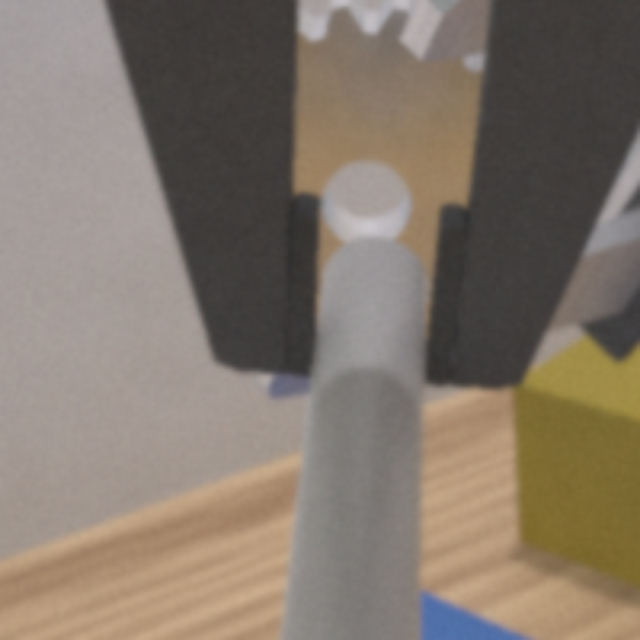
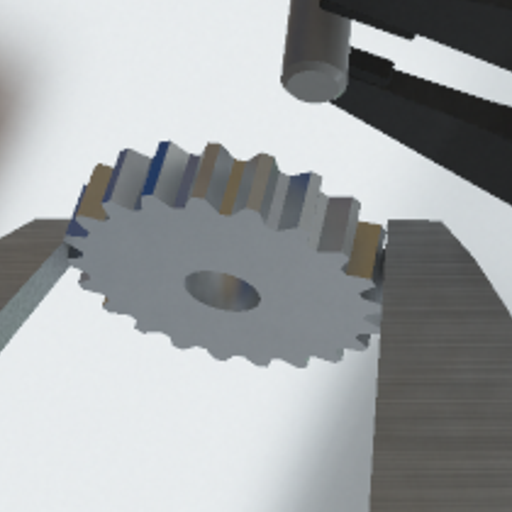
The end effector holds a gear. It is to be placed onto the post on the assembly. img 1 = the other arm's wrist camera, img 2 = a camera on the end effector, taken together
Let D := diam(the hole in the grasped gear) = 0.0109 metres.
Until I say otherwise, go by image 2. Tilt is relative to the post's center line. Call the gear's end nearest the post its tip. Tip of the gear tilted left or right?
Right
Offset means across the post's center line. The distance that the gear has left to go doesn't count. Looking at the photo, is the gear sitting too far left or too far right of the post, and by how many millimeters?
Too far left, 8.9 mm
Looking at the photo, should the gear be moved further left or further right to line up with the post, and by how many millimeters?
Further right, 8.9 mm
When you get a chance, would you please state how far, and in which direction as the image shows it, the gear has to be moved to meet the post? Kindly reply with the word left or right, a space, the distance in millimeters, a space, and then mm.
right 8.9 mm
